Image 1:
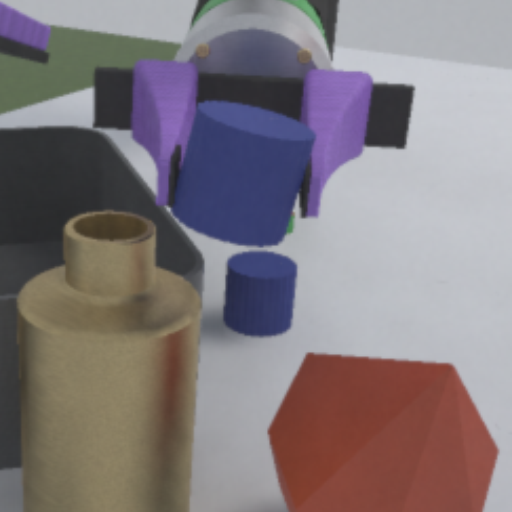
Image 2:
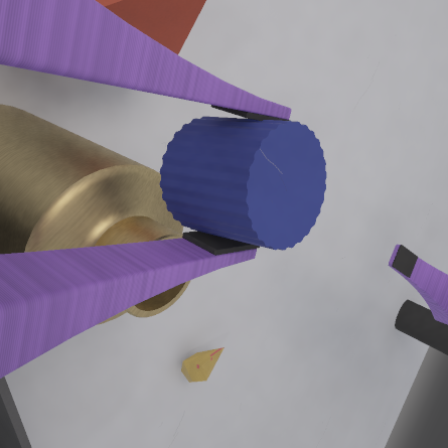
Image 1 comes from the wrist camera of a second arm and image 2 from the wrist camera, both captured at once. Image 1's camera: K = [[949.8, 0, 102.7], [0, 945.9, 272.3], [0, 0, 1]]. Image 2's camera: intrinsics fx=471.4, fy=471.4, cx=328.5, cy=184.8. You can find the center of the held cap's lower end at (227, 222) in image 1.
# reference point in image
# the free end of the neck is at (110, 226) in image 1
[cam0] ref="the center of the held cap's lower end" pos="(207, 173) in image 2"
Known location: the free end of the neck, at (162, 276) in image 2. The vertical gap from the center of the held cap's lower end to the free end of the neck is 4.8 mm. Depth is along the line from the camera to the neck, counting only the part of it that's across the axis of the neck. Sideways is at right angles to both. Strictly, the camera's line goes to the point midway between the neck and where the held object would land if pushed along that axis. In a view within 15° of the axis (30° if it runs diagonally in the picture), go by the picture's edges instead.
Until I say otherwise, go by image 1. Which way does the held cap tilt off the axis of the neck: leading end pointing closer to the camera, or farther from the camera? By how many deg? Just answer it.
1° closer
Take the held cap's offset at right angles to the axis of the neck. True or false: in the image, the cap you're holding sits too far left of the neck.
False
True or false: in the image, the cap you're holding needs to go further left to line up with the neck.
True
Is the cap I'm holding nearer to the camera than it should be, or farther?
It's nearer than it should be.
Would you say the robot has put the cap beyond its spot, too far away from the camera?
No
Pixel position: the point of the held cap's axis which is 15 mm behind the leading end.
(242, 170)
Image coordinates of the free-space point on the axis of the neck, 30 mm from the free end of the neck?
(111, 120)
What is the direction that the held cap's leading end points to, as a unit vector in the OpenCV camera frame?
[-0.21, 0.89, 0.40]
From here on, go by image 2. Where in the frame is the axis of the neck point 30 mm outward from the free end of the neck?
(239, 324)
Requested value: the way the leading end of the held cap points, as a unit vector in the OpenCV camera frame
[-0.84, -0.12, 0.54]
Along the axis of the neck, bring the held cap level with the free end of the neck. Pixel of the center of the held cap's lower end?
(195, 168)
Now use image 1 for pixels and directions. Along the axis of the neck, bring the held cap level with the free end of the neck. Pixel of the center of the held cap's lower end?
(226, 239)
